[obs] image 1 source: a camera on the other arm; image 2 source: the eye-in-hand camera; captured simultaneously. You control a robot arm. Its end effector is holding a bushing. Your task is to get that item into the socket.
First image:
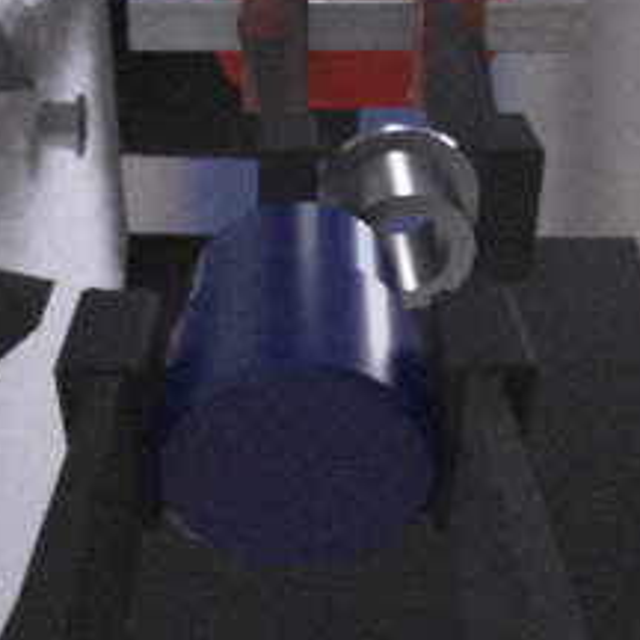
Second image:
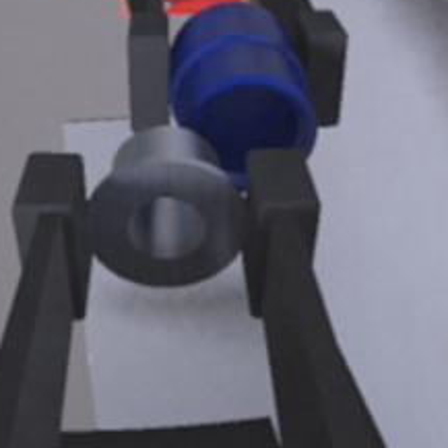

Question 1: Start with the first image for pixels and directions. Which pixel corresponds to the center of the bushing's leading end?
[408, 253]
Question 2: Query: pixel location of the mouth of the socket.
[295, 291]
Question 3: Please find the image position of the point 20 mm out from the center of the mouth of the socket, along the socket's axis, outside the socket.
[295, 226]
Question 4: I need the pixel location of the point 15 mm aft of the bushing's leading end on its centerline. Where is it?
[399, 209]
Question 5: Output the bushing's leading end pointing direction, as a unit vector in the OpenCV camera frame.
[0.00, 0.34, -0.94]
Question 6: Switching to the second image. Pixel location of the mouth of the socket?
[249, 136]
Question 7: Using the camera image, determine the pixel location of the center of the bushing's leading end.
[165, 172]
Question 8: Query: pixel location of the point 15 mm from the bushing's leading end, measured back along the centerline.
[166, 219]
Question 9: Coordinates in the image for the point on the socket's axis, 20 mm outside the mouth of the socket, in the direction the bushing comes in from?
[261, 191]
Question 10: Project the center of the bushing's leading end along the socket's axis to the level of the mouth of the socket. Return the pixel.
[165, 141]
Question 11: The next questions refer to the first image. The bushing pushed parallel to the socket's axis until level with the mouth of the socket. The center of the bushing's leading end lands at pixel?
[416, 294]
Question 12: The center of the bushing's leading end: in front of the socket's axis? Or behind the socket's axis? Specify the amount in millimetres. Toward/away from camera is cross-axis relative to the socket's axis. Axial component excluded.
Behind, 2.6 mm
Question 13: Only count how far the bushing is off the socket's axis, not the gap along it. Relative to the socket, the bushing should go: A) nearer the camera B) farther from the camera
A
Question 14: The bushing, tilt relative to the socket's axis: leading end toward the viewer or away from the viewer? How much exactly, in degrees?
0 degrees
